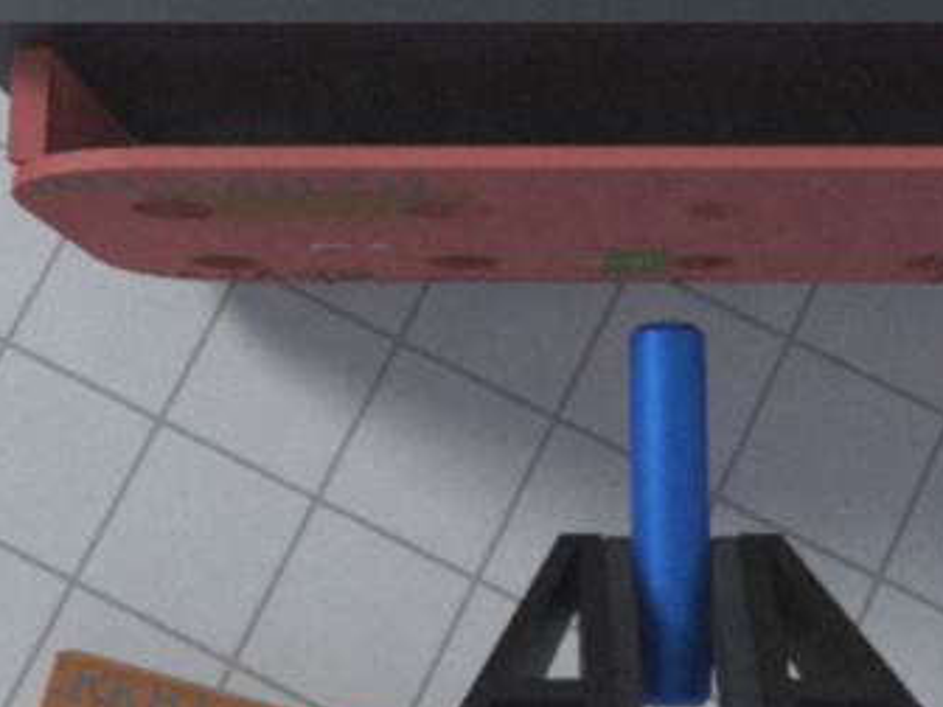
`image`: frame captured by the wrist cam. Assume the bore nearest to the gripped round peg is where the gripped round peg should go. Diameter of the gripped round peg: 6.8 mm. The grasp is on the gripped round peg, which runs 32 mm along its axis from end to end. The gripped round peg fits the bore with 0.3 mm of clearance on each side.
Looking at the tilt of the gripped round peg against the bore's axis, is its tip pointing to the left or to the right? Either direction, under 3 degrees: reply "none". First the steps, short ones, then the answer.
Tip at (666, 326)
30 mm back along its center line: (672, 678)
If it were straight, that would be at (672, 678)
The difference has a component of 0.0 px to the left
At about 11.94 px/mm, that's 0.0 / 11.94 = 0.0 mm
Its back end leans asin(0.0 / 30) = 0° that way
Final answer: none
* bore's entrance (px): (729, 210)
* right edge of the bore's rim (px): (772, 209)
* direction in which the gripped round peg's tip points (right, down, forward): [0.00, -0.98, 0.18]
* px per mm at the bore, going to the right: 11.6
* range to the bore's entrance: 13.8 cm
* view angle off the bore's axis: 77 degrees
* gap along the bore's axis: 9.8 mm
